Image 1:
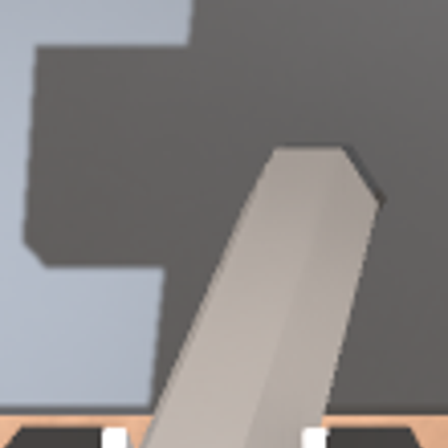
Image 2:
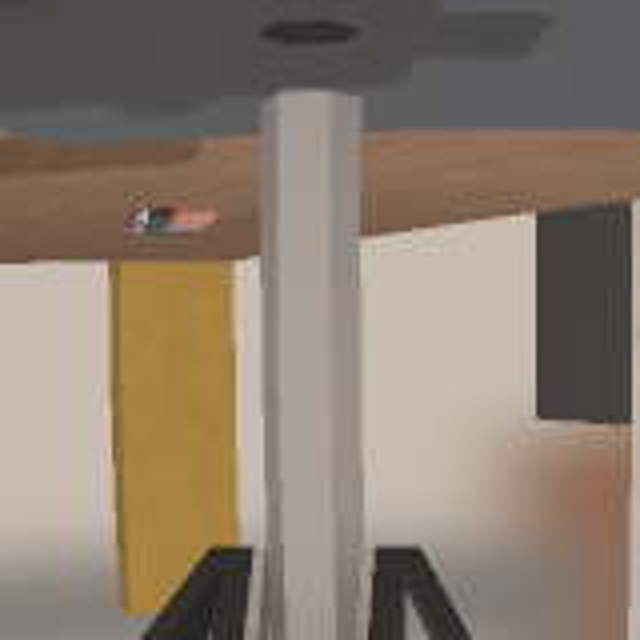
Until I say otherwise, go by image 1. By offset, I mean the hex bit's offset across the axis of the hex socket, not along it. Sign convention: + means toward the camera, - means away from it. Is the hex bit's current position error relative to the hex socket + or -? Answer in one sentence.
The error is +.
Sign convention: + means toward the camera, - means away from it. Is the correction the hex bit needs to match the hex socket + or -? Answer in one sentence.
The correction is -.
